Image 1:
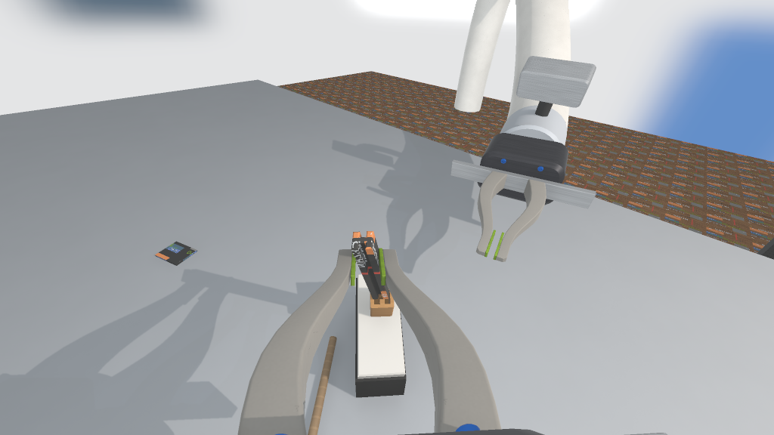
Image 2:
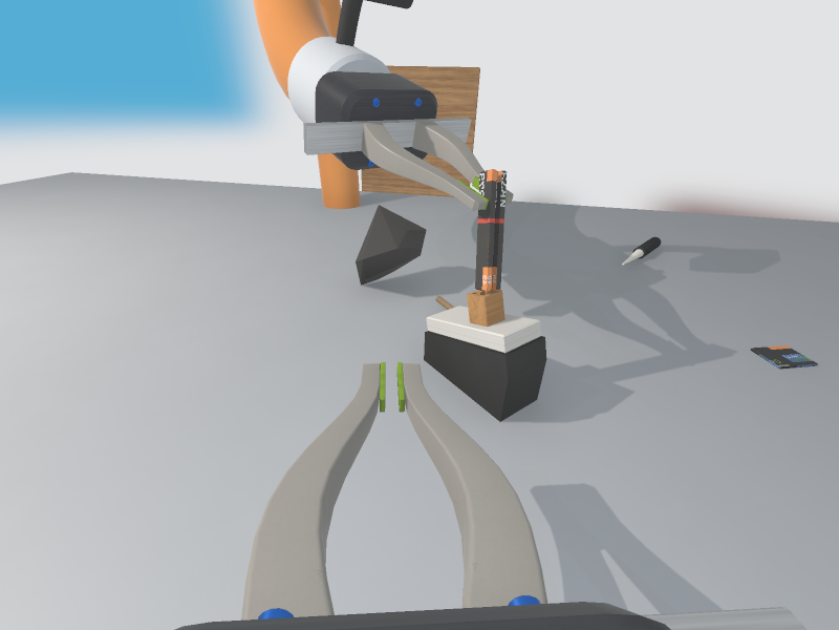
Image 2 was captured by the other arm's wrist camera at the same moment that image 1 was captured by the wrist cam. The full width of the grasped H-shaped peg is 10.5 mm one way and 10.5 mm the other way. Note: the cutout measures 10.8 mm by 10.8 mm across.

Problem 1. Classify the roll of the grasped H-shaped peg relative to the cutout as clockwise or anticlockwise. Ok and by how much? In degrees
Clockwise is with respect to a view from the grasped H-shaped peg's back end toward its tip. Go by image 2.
clockwise, 4.7°
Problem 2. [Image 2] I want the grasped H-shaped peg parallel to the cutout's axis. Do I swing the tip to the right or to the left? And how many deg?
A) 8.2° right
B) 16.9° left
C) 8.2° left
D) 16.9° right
A
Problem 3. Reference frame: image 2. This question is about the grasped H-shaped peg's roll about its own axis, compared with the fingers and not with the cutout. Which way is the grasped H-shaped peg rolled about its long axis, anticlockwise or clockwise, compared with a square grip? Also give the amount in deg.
clockwise, 4.0°
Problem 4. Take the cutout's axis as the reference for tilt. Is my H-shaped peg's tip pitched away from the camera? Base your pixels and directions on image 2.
No.
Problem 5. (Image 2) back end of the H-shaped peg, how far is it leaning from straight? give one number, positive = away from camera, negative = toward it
+6.6°
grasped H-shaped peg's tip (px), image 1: (381, 291)
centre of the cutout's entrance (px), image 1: (382, 296)
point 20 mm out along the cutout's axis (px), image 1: (383, 284)
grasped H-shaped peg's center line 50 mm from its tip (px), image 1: (368, 255)
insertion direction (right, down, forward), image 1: [-0.06, 0.60, 0.80]
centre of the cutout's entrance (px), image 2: (484, 292)
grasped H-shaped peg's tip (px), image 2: (487, 290)
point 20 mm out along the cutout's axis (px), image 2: (480, 258)
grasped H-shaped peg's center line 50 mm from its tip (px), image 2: (491, 201)
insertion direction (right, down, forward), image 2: [0.15, 0.95, 0.28]
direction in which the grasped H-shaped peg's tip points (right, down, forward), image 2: [-0.01, 0.98, 0.19]
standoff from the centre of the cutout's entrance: 1 mm
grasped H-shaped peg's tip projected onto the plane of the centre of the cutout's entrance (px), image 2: (487, 292)
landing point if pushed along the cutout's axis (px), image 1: (381, 292)
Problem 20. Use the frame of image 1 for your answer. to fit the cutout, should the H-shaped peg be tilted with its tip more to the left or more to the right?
left
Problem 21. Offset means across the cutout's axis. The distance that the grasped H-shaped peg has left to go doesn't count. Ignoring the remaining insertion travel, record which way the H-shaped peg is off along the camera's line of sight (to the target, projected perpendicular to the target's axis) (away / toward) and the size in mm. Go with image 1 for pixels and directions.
Away, 2 mm
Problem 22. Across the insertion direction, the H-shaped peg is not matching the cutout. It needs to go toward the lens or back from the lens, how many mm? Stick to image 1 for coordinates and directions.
Toward the lens, 2 mm.
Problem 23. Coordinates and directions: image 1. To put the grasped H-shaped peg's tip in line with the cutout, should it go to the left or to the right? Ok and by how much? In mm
right, 1 mm
